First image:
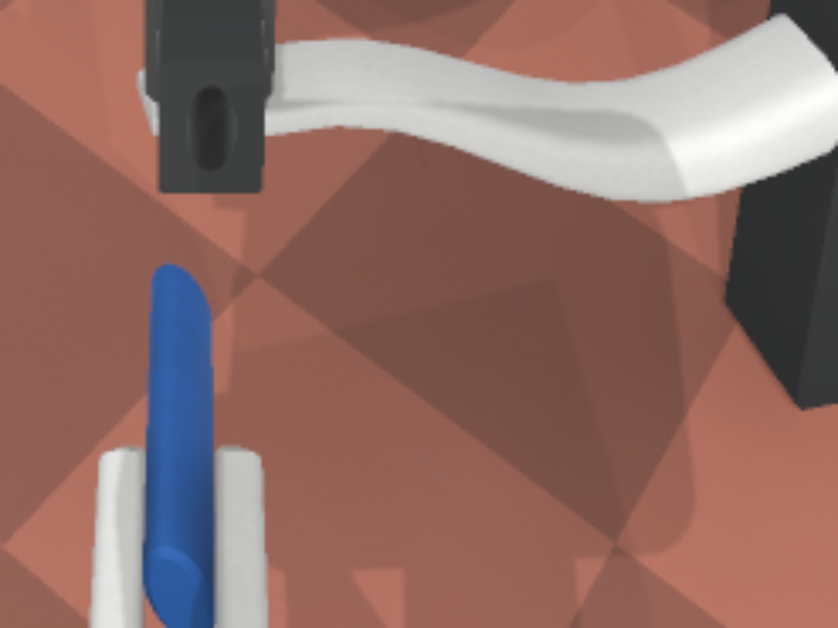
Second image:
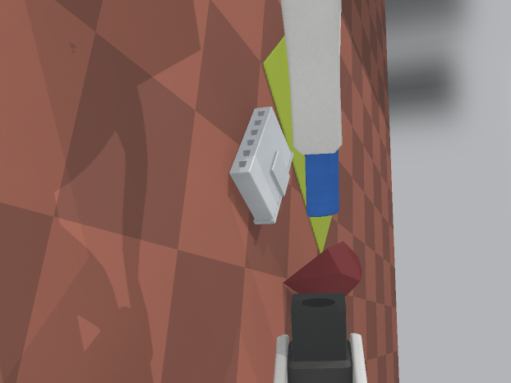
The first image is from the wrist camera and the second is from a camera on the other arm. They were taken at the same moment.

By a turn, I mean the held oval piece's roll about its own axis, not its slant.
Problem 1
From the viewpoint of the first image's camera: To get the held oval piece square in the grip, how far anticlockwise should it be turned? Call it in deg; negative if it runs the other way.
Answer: -18
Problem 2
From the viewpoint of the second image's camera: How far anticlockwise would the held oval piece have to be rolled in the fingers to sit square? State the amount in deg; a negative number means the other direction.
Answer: -18
